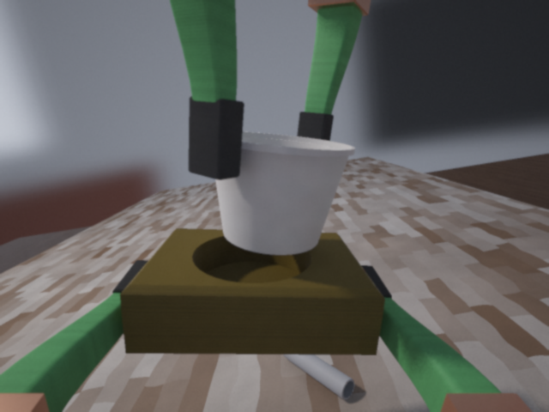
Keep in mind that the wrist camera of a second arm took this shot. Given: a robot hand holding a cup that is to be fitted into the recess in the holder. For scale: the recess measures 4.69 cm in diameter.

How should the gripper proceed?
Tilt the cup's rear end 3° left and 2° away from the camera, pivoting on its leading end. Shift the cup 6.9 mm left. Then push it straight in.
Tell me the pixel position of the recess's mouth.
(253, 253)
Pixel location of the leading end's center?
(271, 233)
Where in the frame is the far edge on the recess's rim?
(255, 233)
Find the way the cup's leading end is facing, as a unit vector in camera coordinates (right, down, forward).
[-0.10, 0.95, 0.29]
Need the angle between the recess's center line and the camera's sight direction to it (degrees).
66°
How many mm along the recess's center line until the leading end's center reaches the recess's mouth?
8.3 mm
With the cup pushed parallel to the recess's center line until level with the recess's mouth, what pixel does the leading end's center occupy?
(270, 252)
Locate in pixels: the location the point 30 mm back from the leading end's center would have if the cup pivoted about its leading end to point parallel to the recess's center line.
(274, 157)
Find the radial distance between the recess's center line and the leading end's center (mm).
7.1 mm
